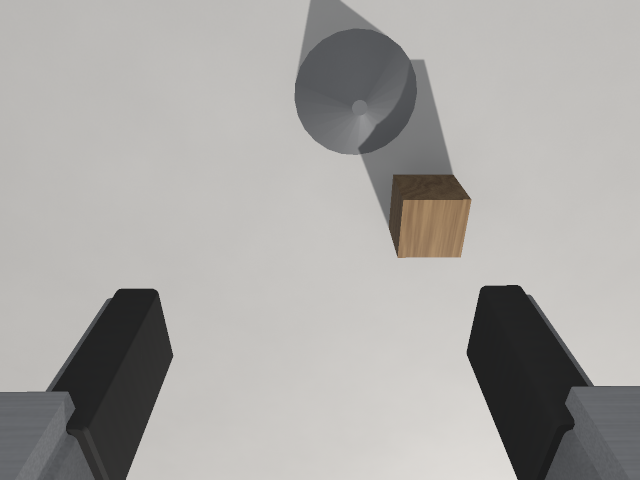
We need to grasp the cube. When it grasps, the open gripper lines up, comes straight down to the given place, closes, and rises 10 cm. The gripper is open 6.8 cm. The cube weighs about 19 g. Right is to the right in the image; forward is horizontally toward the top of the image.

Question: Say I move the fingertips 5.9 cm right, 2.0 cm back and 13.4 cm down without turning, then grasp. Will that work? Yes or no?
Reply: Yes
